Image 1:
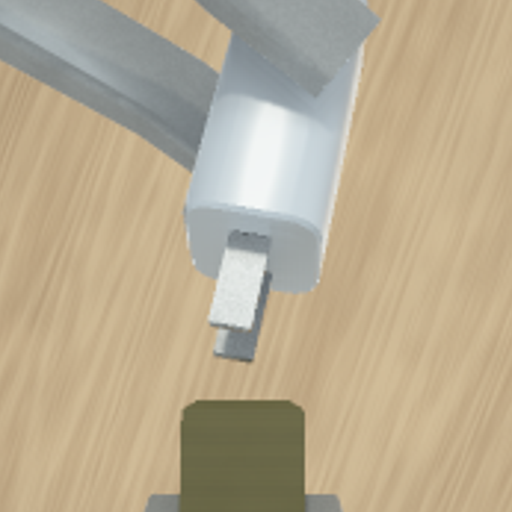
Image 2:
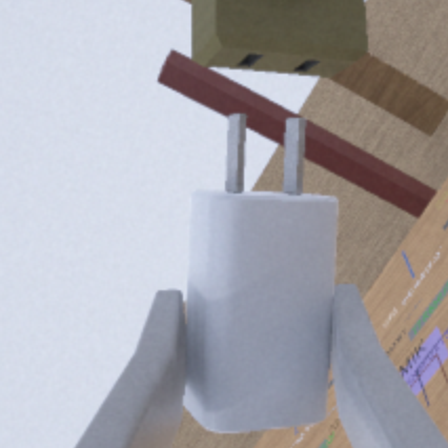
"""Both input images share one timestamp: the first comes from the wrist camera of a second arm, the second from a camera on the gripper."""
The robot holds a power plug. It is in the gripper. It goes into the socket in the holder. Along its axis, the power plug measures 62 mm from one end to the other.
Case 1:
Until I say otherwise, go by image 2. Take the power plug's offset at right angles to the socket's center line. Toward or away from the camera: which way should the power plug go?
Away from the camera
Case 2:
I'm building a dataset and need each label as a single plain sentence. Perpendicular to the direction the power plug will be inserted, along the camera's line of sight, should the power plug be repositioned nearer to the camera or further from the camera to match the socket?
It should be repositioned further from the camera.
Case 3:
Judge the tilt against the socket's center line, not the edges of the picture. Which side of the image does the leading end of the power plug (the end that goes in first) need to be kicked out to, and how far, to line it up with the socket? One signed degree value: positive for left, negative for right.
4°
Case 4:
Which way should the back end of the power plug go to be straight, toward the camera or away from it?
Toward the camera, by 11°.
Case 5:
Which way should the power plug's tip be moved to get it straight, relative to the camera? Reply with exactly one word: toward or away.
away
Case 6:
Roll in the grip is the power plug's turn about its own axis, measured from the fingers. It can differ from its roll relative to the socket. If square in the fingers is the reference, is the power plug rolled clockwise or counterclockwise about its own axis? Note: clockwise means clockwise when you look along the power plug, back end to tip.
clockwise
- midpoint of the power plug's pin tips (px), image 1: (230, 344)
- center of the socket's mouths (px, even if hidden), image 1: (242, 428)
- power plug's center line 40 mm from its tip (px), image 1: (282, 123)
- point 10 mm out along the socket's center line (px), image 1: (243, 366)
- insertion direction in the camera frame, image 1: [0.00, 0.95, -0.32]
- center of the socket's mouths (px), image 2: (278, 63)
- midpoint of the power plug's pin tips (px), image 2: (267, 115)
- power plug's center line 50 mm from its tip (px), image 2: (256, 360)
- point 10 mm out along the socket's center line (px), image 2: (280, 109)
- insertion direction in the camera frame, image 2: [-0.03, -0.99, 0.11]
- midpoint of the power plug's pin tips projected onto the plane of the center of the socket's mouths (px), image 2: (265, 58)
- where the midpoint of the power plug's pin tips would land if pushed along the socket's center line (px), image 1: (230, 421)
